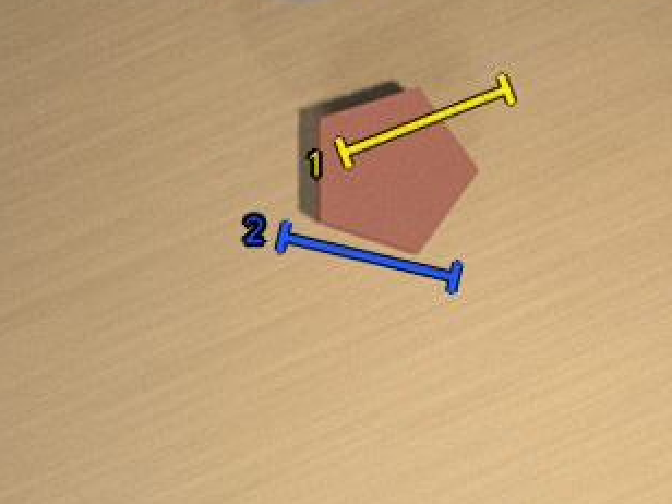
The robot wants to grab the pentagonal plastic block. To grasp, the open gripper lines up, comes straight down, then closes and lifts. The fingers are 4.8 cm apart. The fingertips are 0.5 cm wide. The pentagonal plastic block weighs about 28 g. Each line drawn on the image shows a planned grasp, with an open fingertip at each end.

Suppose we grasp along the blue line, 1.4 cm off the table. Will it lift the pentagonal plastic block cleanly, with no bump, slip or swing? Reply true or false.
false
